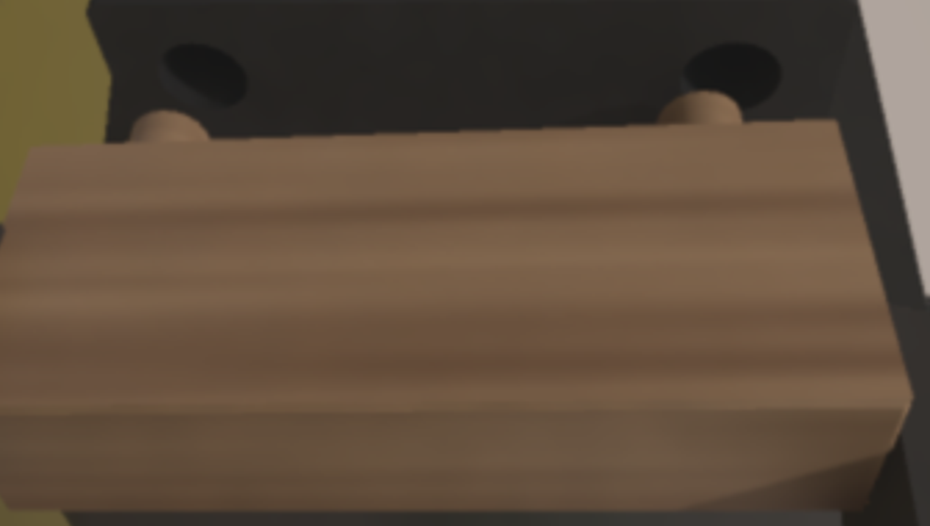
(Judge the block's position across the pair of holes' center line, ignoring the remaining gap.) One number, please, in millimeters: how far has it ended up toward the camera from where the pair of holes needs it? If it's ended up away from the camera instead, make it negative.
-2.6 mm

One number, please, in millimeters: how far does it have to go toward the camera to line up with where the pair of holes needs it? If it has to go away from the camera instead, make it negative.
+2.6 mm

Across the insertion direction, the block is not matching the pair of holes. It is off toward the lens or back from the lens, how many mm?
Back from the lens, 2.6 mm.

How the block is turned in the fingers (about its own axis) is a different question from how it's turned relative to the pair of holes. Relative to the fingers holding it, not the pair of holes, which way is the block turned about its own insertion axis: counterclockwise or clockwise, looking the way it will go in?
Counterclockwise

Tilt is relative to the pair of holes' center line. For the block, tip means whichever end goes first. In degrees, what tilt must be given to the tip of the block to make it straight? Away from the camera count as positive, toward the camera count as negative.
-5°

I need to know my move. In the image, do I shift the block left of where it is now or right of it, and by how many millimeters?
Right of it, 1.8 mm

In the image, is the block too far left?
Yes

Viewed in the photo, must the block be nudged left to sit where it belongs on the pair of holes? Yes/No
No

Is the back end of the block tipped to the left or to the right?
right
